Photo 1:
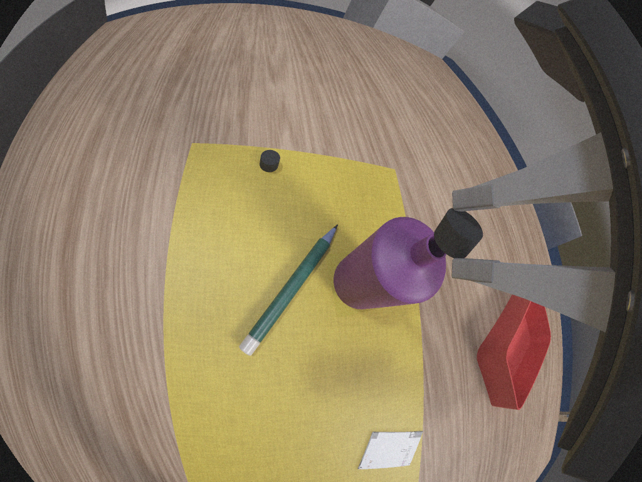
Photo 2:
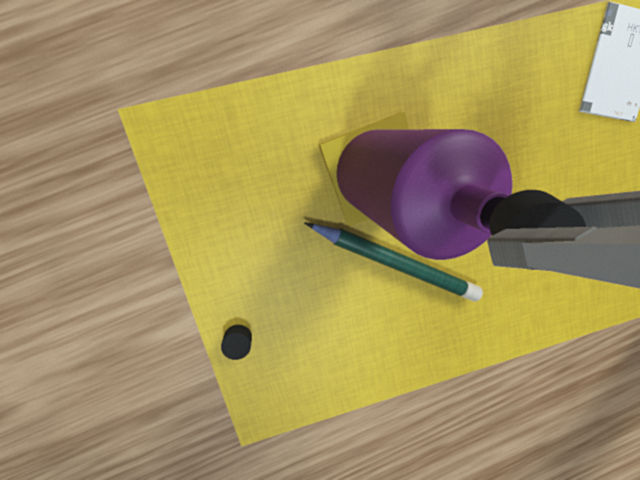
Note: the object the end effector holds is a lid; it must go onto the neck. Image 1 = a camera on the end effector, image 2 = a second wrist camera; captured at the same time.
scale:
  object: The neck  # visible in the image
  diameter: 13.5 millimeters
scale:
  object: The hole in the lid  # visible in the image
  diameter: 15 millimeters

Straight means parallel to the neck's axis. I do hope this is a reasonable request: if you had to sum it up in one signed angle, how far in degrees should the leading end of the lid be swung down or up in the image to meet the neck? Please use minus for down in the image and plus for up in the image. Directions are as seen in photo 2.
-12°

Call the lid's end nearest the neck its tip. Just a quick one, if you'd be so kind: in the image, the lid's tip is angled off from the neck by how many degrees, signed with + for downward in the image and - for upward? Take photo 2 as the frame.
-12°

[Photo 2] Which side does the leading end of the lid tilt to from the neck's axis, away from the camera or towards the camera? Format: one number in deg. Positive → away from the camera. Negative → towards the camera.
19

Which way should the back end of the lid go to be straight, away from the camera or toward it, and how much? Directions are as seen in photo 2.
Away from the camera, 19 degrees.

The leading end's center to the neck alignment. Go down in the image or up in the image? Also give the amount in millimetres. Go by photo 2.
Down, 0.7 mm

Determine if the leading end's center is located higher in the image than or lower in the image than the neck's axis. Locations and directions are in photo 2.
Higher

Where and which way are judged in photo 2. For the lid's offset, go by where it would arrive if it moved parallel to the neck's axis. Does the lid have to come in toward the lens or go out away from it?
in
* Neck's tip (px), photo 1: (437, 246)
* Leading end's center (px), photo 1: (451, 242)
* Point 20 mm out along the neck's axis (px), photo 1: (464, 232)
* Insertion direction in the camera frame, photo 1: [-0.18, 0.30, 0.94]
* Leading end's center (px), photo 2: (524, 220)
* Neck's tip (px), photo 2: (495, 213)
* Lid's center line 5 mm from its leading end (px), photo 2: (531, 227)
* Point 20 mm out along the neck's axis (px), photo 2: (549, 231)
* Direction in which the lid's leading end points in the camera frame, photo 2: [0.18, -0.41, 0.90]
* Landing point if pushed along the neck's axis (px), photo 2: (499, 212)
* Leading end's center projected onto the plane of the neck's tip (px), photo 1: (437, 248)
